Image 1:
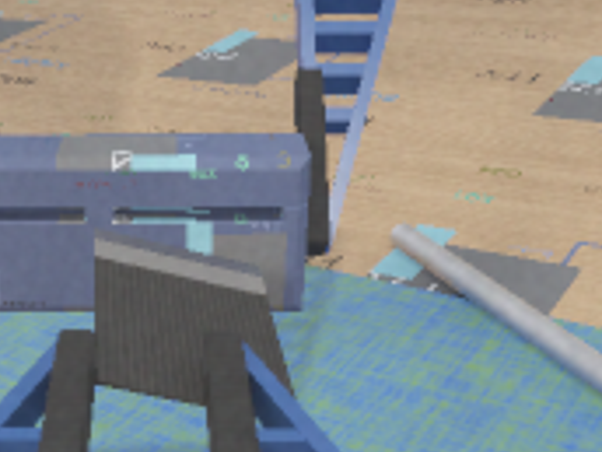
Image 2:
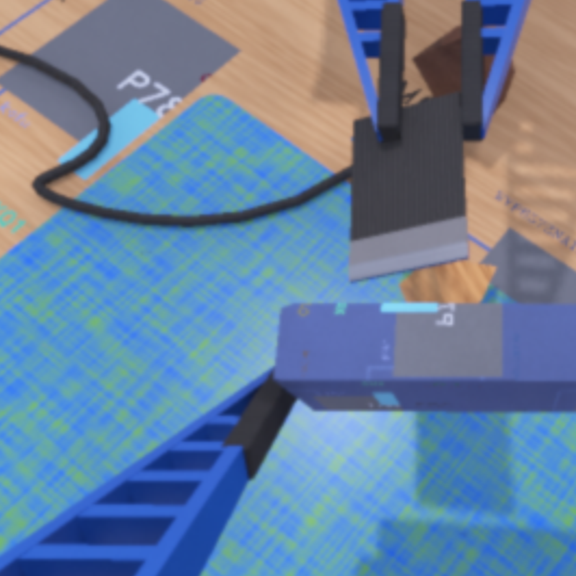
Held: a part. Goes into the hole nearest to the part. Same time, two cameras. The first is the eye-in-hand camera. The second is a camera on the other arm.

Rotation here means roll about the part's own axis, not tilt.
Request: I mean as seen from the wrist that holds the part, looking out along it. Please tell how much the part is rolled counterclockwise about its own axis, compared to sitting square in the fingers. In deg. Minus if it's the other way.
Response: -15
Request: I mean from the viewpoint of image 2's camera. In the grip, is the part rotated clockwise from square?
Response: no
